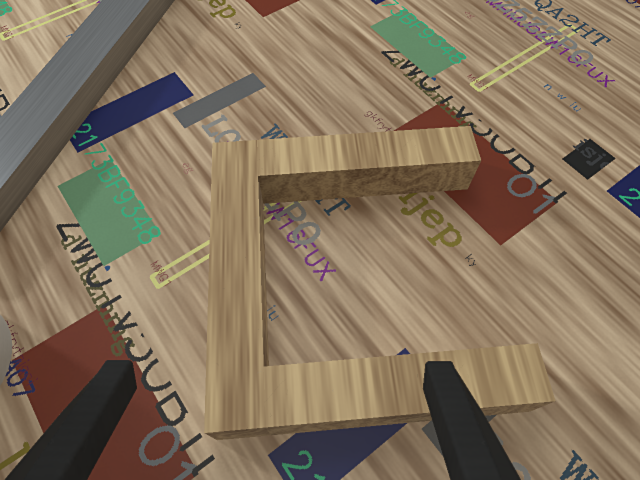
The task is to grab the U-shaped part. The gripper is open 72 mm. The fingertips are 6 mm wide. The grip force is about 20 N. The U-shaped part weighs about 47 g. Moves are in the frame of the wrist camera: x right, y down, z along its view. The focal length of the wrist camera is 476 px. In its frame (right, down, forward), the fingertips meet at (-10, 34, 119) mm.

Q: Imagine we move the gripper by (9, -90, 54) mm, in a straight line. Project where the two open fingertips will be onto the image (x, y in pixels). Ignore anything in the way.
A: (218, 84) and (416, 84)

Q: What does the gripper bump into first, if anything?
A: Nothing

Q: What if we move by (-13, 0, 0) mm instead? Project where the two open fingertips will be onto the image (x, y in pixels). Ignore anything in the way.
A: (85, 373) and (373, 374)

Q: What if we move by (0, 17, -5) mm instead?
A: (126, 450) and (428, 451)

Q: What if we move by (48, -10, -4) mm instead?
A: (327, 336) and (624, 337)
